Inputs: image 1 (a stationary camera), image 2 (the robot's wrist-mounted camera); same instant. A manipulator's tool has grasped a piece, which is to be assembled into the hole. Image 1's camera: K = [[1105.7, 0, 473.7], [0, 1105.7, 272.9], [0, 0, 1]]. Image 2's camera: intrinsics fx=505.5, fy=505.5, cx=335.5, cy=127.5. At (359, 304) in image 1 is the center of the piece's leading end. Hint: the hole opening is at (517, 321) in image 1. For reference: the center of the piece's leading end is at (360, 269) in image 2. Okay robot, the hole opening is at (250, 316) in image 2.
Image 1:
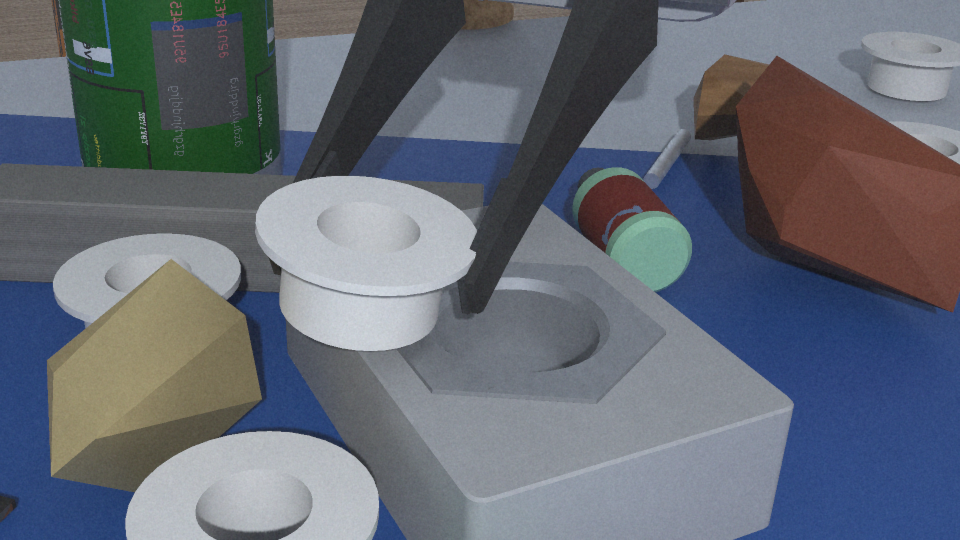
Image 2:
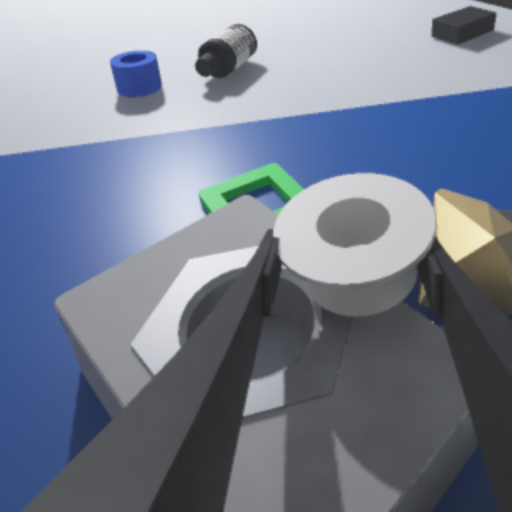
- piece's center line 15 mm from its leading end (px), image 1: (367, 240)
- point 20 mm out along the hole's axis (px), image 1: (523, 234)
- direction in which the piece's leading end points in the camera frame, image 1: [-0.16, 0.85, 0.50]
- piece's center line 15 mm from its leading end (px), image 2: (354, 230)
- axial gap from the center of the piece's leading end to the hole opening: 4.2 mm
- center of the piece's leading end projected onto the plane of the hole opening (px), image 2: (360, 280)
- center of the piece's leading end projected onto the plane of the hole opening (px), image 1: (359, 322)
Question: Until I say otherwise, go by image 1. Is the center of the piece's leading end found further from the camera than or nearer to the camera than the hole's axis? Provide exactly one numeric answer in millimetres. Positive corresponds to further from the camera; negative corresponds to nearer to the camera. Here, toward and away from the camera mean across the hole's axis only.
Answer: -1.7
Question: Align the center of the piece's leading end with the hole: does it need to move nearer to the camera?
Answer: no
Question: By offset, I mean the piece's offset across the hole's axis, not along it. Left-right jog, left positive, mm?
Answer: -32.4 mm
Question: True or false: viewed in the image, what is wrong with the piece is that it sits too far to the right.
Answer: False
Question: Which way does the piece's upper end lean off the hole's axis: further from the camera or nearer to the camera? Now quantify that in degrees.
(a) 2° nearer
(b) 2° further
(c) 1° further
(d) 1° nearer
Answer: a
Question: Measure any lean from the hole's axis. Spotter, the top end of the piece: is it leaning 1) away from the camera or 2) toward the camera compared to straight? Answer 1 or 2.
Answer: 2
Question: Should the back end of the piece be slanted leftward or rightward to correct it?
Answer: It should be slanted leftward.
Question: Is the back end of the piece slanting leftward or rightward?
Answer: It slants rightward.
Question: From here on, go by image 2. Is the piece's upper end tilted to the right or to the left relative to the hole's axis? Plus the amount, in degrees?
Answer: left, 7°
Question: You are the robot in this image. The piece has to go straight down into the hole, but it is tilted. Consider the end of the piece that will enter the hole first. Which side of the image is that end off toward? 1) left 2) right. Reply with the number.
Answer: 2
